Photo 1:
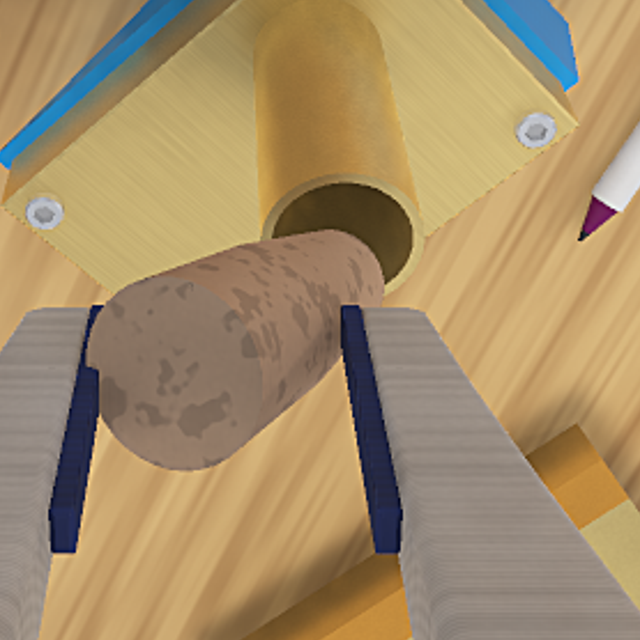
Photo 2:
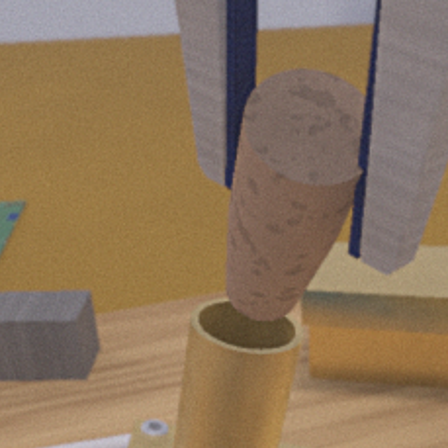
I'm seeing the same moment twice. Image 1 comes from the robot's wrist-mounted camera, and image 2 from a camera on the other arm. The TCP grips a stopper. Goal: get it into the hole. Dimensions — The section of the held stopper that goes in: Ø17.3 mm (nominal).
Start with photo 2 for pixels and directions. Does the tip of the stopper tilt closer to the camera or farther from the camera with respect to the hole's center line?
farther
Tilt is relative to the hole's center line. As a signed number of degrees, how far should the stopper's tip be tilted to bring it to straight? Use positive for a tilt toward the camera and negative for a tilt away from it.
+34°
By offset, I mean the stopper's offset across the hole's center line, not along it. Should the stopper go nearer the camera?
No
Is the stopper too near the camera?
Yes
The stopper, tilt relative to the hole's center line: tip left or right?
left
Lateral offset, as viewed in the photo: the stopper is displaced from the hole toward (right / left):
Right
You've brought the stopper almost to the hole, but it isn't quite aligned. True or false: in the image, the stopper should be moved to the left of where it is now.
True
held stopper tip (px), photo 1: (332, 283)
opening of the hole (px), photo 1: (342, 242)
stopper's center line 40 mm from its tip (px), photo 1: (182, 368)
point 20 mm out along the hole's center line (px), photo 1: (356, 344)
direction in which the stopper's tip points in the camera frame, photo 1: [0.42, -0.09, 0.90]
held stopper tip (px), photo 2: (262, 287)
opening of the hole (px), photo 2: (247, 324)
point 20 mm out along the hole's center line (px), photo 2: (265, 218)
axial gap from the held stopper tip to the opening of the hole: 8.1 mm
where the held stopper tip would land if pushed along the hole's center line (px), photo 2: (255, 328)
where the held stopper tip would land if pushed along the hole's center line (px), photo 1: (328, 244)
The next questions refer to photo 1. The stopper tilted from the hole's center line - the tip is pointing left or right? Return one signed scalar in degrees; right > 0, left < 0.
21
